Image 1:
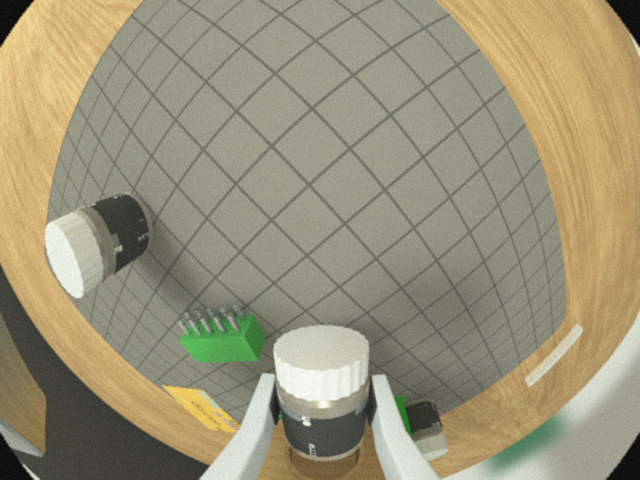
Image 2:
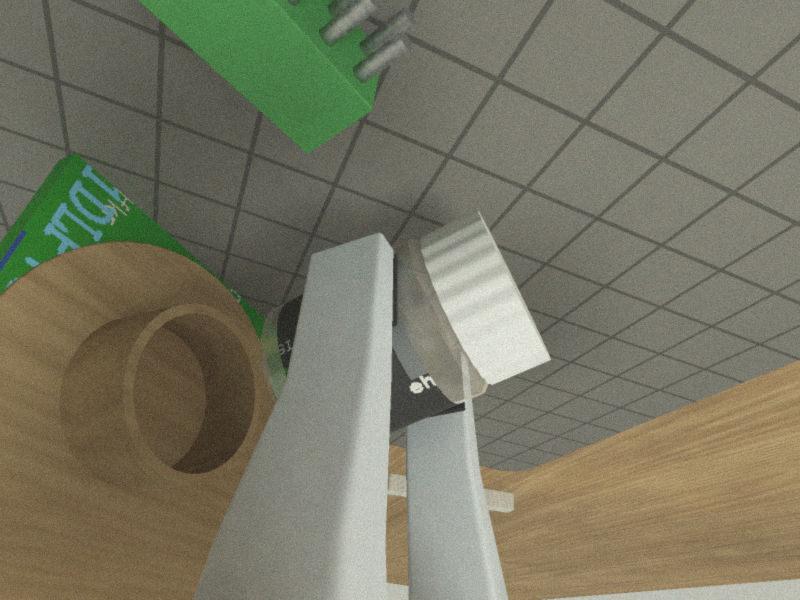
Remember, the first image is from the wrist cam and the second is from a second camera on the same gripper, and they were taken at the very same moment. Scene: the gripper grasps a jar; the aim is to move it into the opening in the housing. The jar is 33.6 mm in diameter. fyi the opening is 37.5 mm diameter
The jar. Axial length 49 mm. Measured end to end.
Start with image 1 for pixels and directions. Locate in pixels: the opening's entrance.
[324, 450]

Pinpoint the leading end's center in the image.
[325, 434]

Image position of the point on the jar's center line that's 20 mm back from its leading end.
[323, 404]

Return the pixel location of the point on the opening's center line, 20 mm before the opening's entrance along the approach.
[324, 438]

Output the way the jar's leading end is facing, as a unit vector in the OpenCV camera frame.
[0.04, 1.00, 0.06]

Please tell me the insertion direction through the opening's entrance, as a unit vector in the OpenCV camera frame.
[0.00, 0.93, 0.36]

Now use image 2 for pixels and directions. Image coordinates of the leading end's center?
[304, 381]

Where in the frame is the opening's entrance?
[202, 390]

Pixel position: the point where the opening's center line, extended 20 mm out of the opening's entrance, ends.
[270, 382]

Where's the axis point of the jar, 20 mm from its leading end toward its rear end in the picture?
[385, 343]

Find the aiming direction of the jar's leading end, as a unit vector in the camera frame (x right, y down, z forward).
[-0.87, 0.43, 0.23]

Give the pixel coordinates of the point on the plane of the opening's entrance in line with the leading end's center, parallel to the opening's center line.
[201, 394]

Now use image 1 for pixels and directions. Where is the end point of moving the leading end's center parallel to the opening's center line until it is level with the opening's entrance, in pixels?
[324, 451]

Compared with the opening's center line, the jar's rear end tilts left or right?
Left

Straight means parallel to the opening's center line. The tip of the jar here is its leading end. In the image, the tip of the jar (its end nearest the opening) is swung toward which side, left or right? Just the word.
right

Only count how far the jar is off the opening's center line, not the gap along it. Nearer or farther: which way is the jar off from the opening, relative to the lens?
Nearer

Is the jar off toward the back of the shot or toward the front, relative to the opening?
Toward the front

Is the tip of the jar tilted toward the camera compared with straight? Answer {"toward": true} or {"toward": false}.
{"toward": true}

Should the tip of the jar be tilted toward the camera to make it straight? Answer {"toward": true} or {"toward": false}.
{"toward": false}
